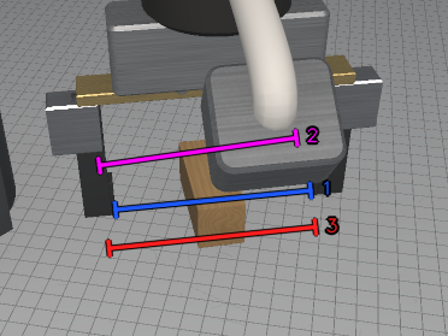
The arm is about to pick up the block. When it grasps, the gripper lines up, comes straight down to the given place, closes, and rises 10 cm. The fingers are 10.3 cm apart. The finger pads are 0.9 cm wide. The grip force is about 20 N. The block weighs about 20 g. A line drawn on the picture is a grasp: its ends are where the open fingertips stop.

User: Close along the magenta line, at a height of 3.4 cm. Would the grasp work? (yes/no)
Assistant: no
